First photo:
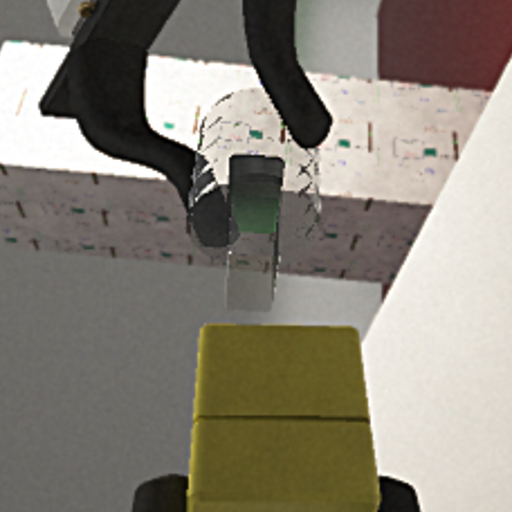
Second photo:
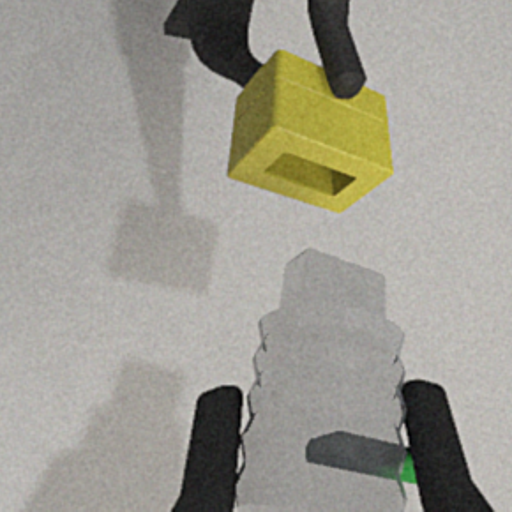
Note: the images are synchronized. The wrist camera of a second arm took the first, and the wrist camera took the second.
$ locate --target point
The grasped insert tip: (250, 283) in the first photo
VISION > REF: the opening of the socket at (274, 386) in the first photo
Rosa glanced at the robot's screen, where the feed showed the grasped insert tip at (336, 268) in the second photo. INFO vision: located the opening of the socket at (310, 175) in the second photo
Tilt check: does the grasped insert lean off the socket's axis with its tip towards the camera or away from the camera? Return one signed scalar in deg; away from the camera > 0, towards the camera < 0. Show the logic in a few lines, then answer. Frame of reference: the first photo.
Tip at (250, 283)
30 mm back along its center line: (257, 164)
If it were straight, that would be at (251, 172)
The difference has a component of 8.6 px towards the camera
At about 3.42 px/mm, that's 8.6 / 3.42 = 2.5 mm
Its tail end leans asin(2.5 / 30) = 5° that way, so its tip points away from the camera
Answer: 5
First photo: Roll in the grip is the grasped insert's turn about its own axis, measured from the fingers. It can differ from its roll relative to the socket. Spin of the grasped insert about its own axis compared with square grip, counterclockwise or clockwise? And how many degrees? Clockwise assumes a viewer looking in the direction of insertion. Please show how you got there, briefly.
Across its tip, its midline runs from (227, 282) to (274, 285)
Square in the fingers, that would run from (230, 275) to (270, 291)
So it's rolled about 29° clockwise
Answer: Clockwise, 29°
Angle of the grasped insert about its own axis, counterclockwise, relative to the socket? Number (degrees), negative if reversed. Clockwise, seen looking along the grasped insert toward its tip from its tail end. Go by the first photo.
2
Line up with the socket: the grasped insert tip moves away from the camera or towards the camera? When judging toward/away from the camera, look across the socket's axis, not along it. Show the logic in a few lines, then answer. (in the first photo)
The first photo: tip at (250, 283), socket at (274, 386)
The second photo: tip at (336, 268), socket at (310, 175)
Let g be the gap along the axis, d the offset away from the first photo's camera, and s the offset to the right in the first photo
s ≈ -3.8 mm
In the first photo it looks 17.7 mm out along the axis: 0.86 g - 0.52 d - 0.01 s = 17.7
In the second photo it looks 18.7 mm out along the axis: 0.84 g + 0.31 d + 0.45 s = 18.7
Solving: g = 22.9 mm, d = 3.9 mm
Answer: Towards
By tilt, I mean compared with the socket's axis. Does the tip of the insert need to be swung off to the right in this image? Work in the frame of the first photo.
Yes.
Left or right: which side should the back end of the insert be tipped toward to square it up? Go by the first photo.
Left
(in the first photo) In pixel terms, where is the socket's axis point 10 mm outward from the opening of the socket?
(273, 331)
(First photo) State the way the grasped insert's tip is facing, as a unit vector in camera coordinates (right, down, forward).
[-0.02, 0.67, -0.74]
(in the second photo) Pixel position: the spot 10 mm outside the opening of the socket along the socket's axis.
(310, 214)
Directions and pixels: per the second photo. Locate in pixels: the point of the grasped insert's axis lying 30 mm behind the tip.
(323, 439)
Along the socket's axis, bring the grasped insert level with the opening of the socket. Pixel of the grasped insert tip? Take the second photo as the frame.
(333, 173)
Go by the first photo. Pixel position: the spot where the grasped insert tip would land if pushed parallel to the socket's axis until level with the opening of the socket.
(249, 400)
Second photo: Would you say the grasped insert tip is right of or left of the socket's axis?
Right
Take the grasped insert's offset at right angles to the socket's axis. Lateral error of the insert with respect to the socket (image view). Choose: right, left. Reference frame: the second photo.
Right
